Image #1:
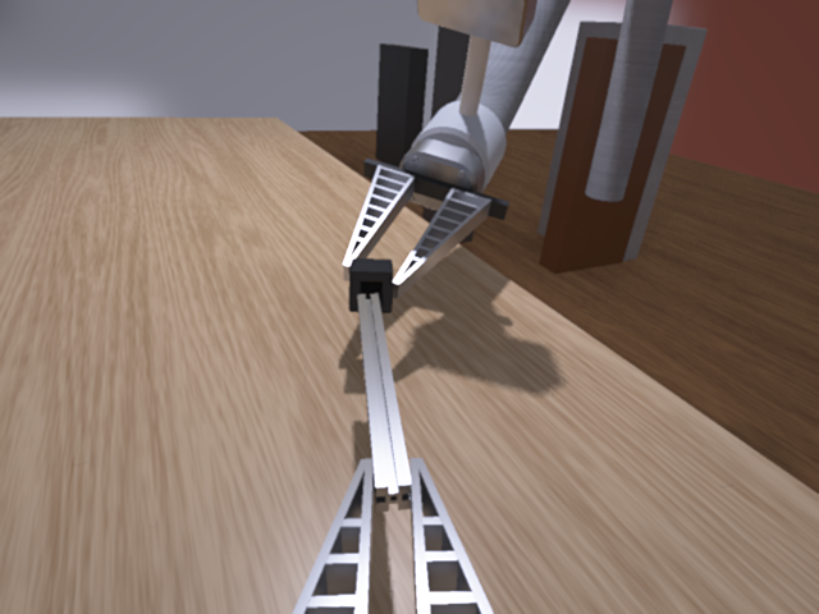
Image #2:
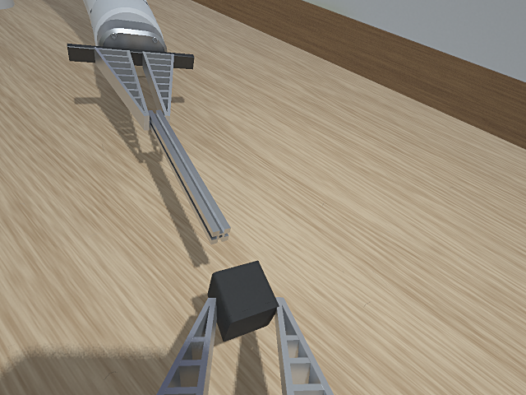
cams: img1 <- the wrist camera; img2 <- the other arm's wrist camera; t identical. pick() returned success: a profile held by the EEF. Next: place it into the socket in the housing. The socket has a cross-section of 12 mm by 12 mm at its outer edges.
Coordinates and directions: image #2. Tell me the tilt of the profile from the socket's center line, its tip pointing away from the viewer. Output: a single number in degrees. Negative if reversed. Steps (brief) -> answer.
Tip at (220, 236)
50 mm back along its center line: (187, 177)
If it were straight, that would be at (194, 170)
The difference has a component of 3.4 px away from the viewer
At about 1.11 px/mm, that's 3.4 / 1.11 = 3.1 mm
Its rear end leans asin(3.1 / 50) = 4° that way, so its tip points toward the viewer
=> -4
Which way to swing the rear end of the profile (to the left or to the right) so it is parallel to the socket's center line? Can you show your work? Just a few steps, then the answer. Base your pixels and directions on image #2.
Tip at (220, 236)
50 mm back along its center line: (187, 177)
If it were straight, that would be at (194, 170)
The difference has a component of 8.4 px to the left
At about 1.66 px/mm, that's 8.4 / 1.66 = 5.1 mm
Its rear end leans asin(5.1 / 50) = 6° that way, so its tip points to the right
=> Right
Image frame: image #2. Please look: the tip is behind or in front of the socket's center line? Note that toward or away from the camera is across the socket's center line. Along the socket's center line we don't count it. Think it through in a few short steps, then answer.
Image #2: tip at (220, 236), socket at (232, 278)
Image #1: tip at (368, 303), socket at (371, 292)
Let g be the gap along the axis, d the offset away from image #2's camera, and s the offset to the right in image #2
s ≈ 2.3 mm
In image #2 it looks 22.3 mm out along the axis: 0.92 g - 0.39 d = 22.3
In image #1 it looks 5.4 mm out along the axis: 0.35 g + 0.89 d - 0.31 s = 5.4
Solving: g = 23.3 mm, d = -2.3 mm
=> In front
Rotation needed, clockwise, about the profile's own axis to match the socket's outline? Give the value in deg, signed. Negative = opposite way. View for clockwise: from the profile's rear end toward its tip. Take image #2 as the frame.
3
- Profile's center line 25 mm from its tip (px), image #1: (371, 328)
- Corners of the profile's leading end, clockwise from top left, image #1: (357, 294), (377, 293), (378, 311), (358, 312)
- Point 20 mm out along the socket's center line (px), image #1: (370, 306)
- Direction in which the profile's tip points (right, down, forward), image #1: [-0.14, -0.46, 0.88]
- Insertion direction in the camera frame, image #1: [-0.07, -0.38, 0.92]
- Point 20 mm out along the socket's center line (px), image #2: (219, 245)
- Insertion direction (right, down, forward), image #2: [0.40, 0.74, -0.54]
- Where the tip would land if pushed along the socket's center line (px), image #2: (236, 274)
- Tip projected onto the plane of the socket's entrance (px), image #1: (368, 287)
